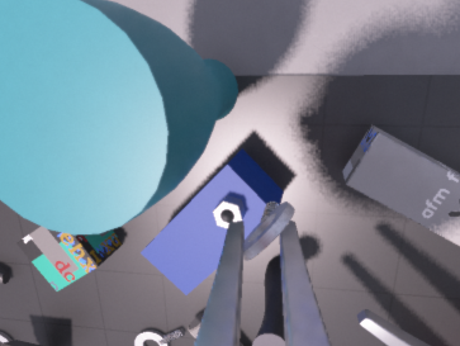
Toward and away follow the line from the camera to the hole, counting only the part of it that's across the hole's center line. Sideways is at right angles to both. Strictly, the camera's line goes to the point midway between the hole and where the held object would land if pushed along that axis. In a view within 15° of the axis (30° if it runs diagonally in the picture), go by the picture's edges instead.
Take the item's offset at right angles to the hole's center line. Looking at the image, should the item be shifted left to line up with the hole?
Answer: Yes

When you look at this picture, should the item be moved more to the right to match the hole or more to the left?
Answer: left

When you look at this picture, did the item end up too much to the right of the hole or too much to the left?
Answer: right

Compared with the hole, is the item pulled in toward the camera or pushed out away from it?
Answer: Pulled in

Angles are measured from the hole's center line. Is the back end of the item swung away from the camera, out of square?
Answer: No

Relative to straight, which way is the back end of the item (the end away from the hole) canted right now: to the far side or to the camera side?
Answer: Camera side
